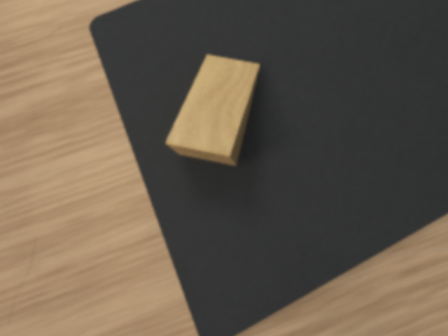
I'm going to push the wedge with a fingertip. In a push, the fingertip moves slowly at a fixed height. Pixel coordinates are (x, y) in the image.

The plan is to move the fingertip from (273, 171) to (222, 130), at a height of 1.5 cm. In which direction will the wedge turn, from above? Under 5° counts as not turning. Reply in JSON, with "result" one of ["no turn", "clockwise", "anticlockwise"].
{"result": "clockwise"}
